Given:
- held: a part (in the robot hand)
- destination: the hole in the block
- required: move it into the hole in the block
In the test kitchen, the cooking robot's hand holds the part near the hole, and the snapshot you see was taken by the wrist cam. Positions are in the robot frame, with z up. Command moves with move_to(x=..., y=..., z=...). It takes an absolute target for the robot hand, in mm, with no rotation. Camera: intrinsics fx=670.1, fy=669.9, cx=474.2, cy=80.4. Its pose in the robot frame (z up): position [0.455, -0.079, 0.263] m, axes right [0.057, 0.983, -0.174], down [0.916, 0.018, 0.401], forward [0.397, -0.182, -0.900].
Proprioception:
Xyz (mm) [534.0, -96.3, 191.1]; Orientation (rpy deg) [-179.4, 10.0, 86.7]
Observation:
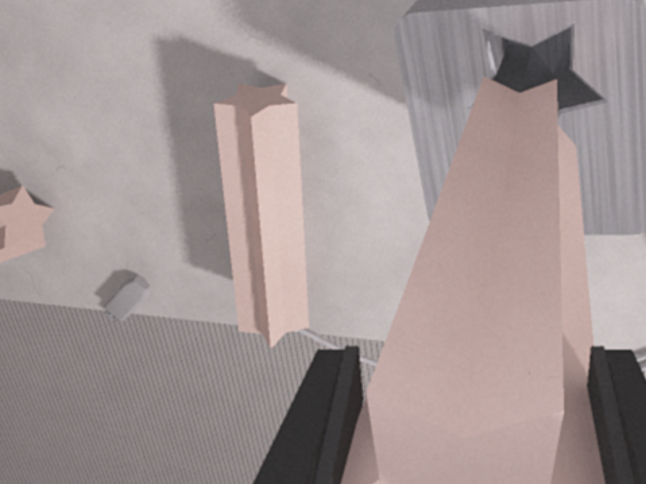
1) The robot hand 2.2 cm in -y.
move_to(x=534.0, y=-118.3, z=191.1)
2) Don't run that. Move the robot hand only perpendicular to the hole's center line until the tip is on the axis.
move_to(x=527.3, y=-93.0, z=191.1)
